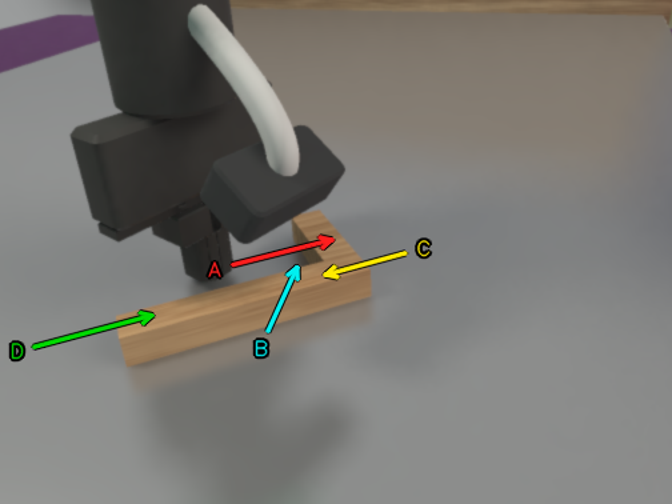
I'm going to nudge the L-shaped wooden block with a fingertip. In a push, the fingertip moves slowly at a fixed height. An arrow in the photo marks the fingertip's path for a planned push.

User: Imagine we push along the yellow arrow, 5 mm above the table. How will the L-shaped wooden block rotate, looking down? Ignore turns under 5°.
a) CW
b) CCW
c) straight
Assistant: c
